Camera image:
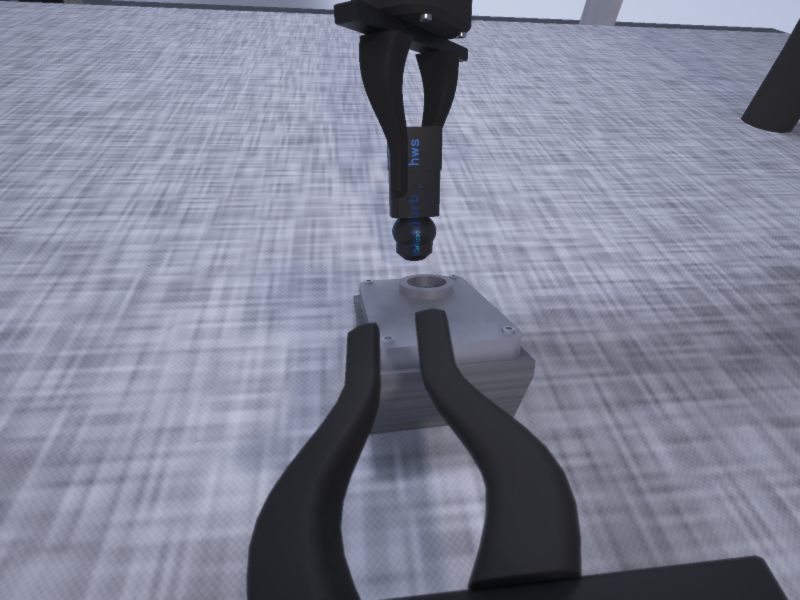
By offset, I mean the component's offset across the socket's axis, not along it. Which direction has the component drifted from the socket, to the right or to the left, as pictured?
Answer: It has drifted to the left.
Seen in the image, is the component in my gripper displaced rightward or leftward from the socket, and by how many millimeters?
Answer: Leftward, 6 mm
